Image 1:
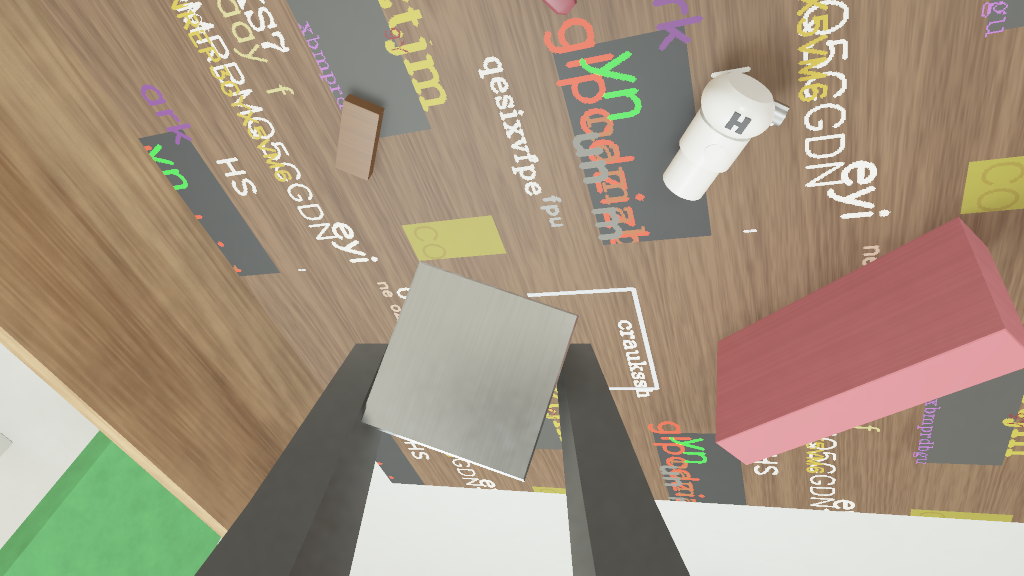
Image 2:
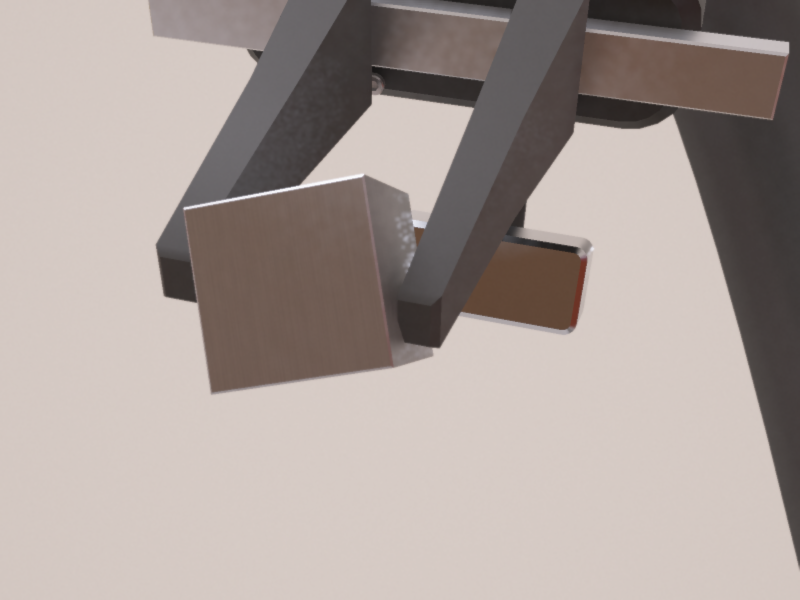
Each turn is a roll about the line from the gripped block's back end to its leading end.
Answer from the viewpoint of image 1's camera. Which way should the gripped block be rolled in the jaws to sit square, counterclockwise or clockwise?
Counterclockwise
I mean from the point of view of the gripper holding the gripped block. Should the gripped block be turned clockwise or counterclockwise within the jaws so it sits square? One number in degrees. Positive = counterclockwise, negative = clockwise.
19
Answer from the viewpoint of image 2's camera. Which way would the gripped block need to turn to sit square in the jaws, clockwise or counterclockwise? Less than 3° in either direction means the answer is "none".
Clockwise
